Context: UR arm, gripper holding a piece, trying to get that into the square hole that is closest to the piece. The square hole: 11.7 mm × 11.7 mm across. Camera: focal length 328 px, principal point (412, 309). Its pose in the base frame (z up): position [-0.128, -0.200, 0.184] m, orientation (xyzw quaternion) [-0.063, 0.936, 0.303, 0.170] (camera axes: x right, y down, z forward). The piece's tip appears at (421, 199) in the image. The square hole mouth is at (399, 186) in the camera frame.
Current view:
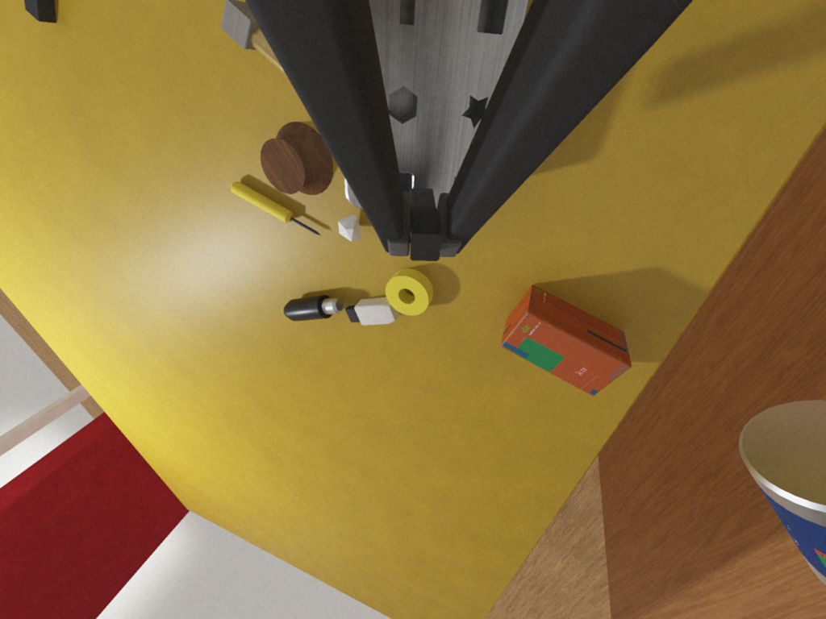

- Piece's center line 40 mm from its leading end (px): (424, 242)
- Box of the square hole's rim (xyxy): [386, 172, 413, 199]
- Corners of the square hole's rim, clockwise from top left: (386, 172), (413, 173), (411, 199), (386, 198)
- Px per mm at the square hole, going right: 2.2
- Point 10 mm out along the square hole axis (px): (400, 193)
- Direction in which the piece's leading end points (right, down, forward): [-0.01, -0.63, 0.77]
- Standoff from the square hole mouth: 7 mm
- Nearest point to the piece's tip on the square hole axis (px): (400, 191)
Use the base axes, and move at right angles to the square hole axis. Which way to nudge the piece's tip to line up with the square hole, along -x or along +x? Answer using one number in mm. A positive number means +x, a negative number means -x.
8
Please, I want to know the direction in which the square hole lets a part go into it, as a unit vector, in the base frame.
[0.44, -0.03, -0.90]
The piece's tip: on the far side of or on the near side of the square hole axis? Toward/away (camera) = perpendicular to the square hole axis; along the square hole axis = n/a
Far side
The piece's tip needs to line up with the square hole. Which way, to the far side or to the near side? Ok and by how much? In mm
Near side, 6 mm
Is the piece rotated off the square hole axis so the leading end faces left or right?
Right
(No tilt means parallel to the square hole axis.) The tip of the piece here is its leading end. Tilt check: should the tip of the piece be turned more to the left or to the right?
left
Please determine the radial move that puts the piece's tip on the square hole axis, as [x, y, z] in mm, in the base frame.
[8.2, -3.8, 4.2]
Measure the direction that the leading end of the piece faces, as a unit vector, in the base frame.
[0.37, -0.06, -0.93]
